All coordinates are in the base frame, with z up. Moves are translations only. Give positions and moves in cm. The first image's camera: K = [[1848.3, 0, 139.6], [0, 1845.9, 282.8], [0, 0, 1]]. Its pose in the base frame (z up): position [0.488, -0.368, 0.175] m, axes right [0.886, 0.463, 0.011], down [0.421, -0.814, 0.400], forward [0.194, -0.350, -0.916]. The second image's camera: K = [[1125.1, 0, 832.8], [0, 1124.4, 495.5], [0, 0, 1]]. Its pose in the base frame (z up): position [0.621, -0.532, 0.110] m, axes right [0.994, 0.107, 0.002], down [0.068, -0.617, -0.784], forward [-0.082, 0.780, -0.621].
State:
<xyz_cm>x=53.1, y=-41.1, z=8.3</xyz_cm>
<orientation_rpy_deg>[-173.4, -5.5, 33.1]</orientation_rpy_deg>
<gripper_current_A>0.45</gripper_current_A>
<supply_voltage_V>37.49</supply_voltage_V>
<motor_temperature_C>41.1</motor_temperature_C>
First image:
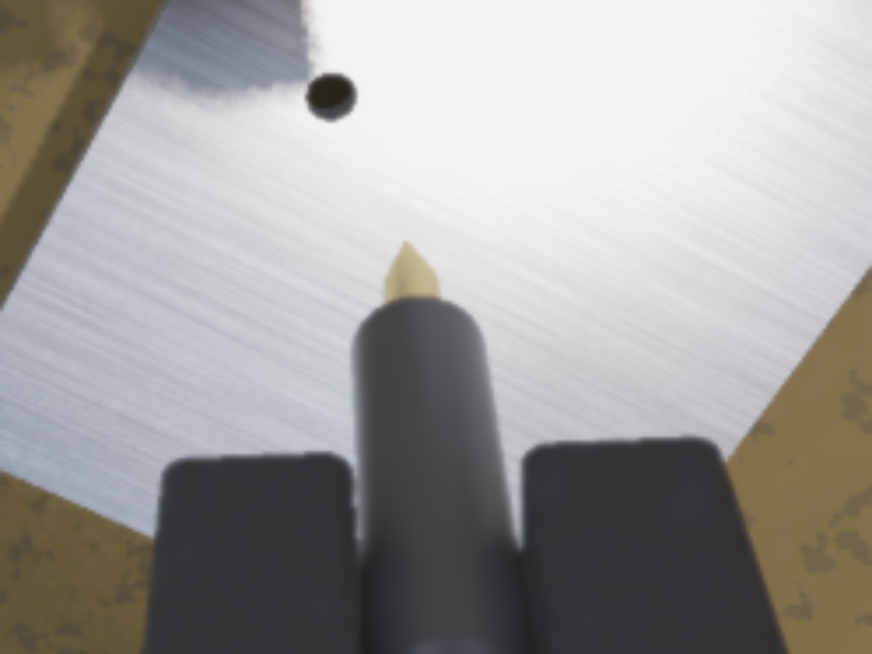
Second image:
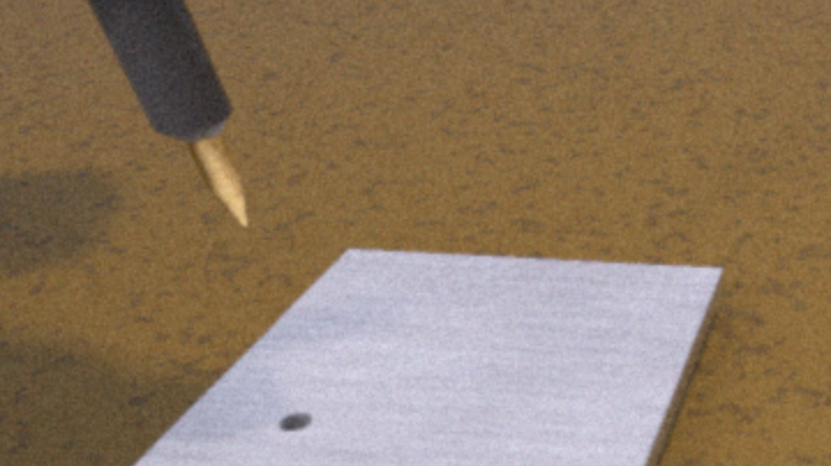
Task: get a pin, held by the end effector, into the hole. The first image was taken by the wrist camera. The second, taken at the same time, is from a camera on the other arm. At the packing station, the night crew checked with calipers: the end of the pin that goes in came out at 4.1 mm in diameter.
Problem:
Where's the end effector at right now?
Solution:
x=53.1, y=-41.1, z=8.3
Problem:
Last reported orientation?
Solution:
[-173.4, -5.5, 33.1]
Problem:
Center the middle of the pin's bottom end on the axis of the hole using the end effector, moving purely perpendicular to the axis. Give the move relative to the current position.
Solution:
x=-0.3, y=0.0, z=0.0
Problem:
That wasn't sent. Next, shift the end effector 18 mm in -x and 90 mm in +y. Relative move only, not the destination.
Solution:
x=-1.8, y=9.0, z=0.0
